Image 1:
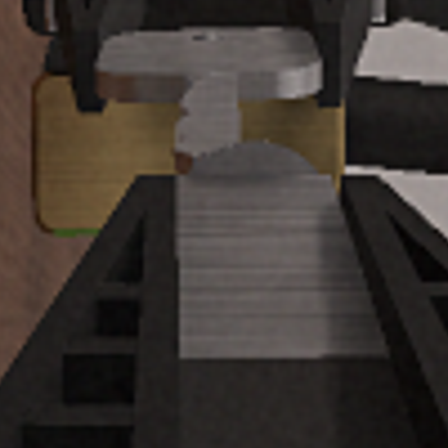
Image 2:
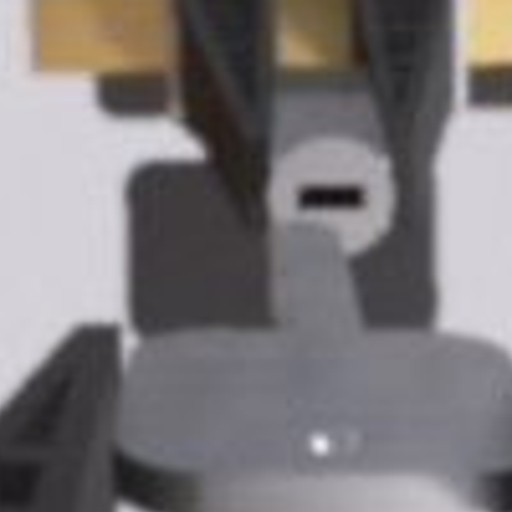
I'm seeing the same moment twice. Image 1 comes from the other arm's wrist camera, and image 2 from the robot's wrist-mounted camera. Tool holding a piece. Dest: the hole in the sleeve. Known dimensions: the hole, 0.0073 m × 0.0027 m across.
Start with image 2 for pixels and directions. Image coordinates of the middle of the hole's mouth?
(331, 197)
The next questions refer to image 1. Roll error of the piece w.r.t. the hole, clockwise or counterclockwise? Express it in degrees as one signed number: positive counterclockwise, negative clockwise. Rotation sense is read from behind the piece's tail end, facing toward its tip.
-2
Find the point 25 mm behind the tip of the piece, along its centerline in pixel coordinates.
(206, 104)
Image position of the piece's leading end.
(203, 167)
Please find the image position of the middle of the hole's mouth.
(252, 218)
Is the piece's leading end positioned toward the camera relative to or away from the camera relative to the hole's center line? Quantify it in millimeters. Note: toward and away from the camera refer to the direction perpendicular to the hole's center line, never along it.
Away, 2.1 mm
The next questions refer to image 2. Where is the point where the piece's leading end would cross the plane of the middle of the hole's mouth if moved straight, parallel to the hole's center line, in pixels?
(297, 174)
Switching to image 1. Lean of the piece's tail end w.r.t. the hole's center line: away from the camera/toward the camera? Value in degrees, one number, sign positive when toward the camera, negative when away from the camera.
-2
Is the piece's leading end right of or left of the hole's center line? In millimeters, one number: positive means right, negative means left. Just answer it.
-3.7
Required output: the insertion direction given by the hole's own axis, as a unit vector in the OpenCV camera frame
[0.00, 0.25, -0.97]
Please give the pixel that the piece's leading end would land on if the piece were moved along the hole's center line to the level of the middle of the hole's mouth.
(209, 248)
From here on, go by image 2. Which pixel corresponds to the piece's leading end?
(299, 233)
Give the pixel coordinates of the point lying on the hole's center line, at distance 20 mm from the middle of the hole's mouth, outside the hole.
(336, 254)
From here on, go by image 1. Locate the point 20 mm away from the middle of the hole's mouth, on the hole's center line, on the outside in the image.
(241, 146)
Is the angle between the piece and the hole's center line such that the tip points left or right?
Left
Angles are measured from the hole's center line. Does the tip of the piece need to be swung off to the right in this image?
Yes.
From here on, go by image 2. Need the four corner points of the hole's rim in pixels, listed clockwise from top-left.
(295, 185), (366, 183), (366, 209), (296, 211)
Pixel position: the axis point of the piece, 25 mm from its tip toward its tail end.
(311, 316)
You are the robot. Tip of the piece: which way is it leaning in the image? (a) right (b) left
b
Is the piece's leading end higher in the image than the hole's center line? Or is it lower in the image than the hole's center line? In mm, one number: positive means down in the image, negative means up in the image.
-2.4
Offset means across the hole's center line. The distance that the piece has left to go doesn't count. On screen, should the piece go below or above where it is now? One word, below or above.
below
